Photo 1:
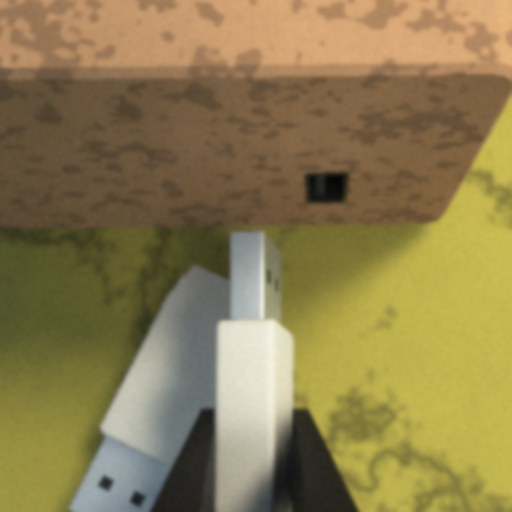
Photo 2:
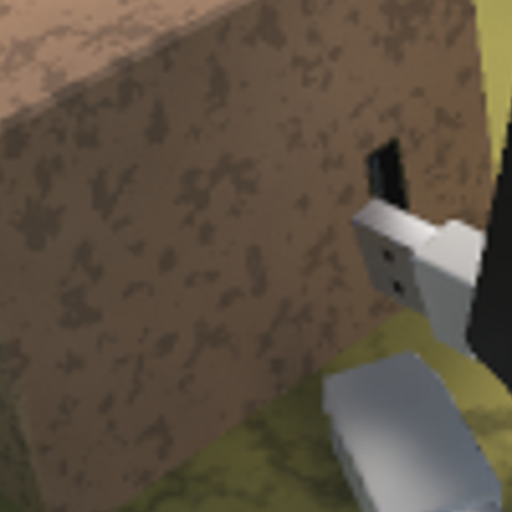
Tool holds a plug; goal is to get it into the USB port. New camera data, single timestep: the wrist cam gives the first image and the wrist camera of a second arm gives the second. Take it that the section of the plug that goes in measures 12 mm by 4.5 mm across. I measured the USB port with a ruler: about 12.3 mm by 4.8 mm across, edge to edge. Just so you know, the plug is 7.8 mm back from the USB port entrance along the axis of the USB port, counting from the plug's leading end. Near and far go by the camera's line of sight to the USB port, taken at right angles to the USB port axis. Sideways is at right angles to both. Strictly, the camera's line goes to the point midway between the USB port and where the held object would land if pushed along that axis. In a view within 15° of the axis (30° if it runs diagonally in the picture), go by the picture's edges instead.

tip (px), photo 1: (256,241)
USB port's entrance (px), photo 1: (326,188)
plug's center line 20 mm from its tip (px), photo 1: (255,387)
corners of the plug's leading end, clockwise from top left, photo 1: (230,231), (263,229), (280,251), (250,252)
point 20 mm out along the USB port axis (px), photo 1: (328,328)
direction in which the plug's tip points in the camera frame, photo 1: [-0.01, -0.97, 0.23]
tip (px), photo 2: (373,243)
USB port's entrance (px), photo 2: (388,189)
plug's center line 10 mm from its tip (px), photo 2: (431,272)
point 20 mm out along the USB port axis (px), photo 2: (501,244)
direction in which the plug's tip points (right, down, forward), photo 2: [-0.74, -0.31, 0.60]
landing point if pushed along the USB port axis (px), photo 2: (330,221)
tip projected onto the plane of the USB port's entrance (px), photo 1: (257,187)

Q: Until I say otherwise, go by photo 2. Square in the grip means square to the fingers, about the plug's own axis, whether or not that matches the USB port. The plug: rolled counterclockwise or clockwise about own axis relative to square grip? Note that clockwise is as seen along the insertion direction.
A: counterclockwise

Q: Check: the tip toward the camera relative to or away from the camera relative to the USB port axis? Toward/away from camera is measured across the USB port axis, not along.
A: toward

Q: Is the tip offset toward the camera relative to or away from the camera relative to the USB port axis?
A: toward

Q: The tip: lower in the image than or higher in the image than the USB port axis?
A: lower

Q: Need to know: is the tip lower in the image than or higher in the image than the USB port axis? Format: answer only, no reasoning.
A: lower

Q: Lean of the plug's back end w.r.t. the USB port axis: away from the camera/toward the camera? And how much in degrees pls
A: 0°

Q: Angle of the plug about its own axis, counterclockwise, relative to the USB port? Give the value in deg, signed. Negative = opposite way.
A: 9

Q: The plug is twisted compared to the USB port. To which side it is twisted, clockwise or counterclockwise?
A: Counterclockwise

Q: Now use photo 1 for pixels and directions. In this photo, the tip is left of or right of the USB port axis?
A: left

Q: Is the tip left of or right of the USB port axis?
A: left
